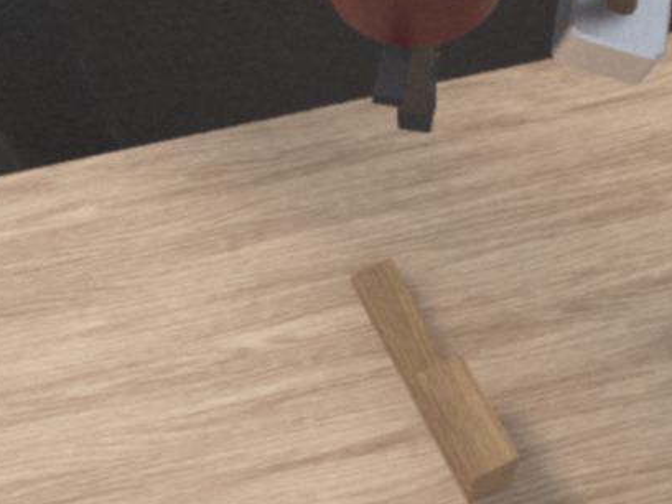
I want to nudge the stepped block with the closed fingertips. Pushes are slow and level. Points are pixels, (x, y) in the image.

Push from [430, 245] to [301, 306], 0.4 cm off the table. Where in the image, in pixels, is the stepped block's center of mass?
[449, 406]

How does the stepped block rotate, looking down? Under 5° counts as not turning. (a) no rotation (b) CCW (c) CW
b
